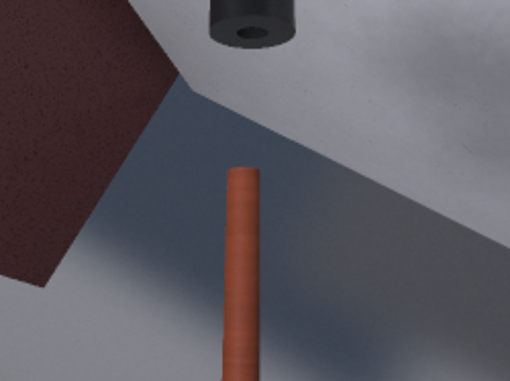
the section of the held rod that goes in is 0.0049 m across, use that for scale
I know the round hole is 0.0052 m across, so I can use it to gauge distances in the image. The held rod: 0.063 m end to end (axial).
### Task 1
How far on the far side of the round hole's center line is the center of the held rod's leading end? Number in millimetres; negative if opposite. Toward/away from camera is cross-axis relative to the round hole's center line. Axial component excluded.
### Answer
0
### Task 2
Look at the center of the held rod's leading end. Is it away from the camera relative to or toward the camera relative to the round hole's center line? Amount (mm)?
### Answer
0 mm
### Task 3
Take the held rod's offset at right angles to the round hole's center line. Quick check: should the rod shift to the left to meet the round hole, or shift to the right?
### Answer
It should shift to the right.
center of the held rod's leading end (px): [243, 170]
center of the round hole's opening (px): [252, 33]
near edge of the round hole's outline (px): [252, 26]
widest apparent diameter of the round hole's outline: 31 px
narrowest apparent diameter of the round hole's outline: 12 px
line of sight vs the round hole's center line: 68°
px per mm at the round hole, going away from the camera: 2.3
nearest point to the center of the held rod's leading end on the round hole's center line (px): [251, 170]
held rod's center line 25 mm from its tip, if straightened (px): [240, 370]
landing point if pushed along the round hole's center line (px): [245, 33]
